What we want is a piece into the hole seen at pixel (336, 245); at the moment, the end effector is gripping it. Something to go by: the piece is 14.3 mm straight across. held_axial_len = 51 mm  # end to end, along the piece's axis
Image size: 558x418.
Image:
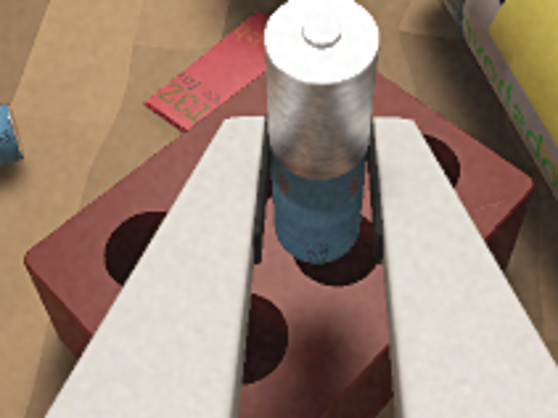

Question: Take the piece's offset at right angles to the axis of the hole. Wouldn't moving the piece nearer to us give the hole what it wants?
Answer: No
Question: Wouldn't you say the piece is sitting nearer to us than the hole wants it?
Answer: Yes
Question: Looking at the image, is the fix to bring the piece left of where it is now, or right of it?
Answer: The fix is to bring it right.
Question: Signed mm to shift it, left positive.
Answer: -3.5 mm
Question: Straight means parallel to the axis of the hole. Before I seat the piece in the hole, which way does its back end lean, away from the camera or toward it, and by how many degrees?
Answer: Toward the camera, by 4 degrees.
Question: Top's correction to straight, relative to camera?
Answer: 4° away from the camera.
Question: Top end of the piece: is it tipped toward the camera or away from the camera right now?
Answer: toward
